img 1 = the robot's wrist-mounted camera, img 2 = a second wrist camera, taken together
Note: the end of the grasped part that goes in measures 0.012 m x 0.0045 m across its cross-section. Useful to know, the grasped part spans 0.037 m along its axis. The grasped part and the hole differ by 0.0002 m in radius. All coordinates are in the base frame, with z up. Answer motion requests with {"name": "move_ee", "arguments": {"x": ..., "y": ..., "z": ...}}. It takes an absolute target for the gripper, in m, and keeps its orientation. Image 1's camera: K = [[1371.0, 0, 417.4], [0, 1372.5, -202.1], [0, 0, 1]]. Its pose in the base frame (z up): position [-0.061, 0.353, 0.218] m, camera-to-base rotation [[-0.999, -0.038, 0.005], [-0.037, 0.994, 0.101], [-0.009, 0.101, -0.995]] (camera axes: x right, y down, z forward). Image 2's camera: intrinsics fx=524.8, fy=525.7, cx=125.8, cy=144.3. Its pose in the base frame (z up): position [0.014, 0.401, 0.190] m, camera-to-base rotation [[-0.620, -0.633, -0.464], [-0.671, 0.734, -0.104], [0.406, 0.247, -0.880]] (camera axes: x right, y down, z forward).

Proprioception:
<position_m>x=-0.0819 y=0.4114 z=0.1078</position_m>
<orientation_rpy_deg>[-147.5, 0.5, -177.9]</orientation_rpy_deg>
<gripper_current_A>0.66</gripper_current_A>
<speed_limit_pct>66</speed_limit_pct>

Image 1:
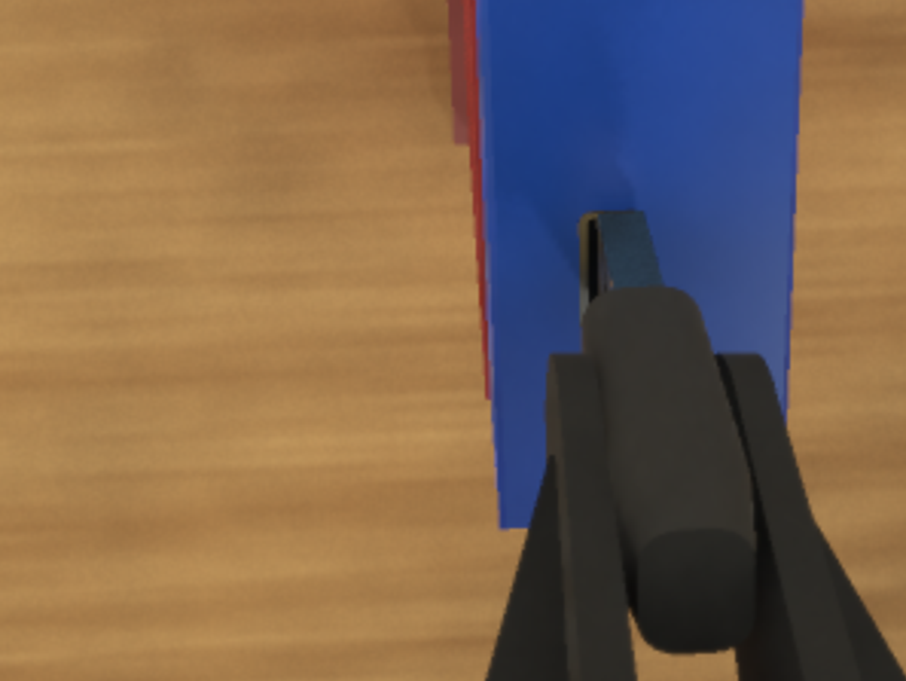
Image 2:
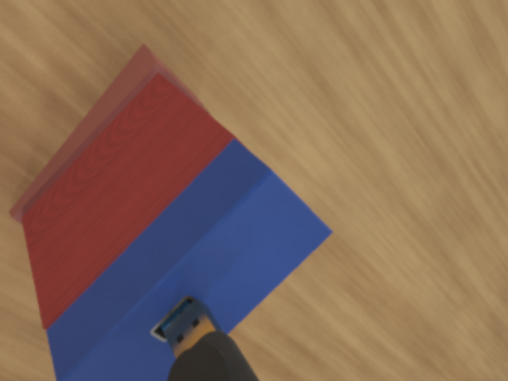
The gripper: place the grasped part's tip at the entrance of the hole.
{"name": "move_ee", "arguments": {"x": -0.0814, "y": 0.4129, "z": 0.1062}}
